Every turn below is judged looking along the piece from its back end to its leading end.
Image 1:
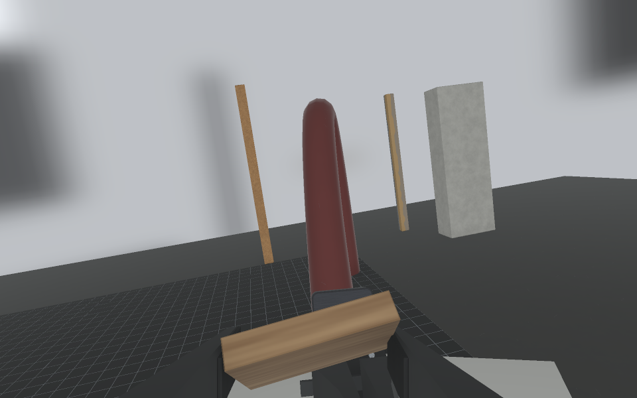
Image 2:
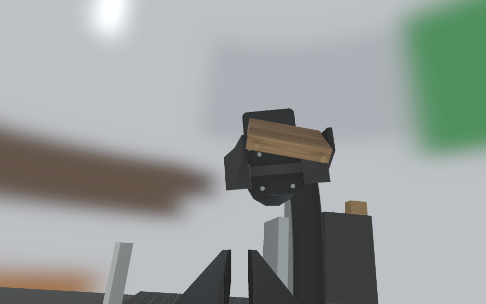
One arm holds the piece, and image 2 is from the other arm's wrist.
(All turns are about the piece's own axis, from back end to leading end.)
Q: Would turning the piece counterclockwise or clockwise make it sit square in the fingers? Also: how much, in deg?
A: clockwise, 15°
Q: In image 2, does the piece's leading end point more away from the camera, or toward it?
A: toward
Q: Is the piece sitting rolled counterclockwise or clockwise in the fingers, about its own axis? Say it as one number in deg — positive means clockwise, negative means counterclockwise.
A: -15
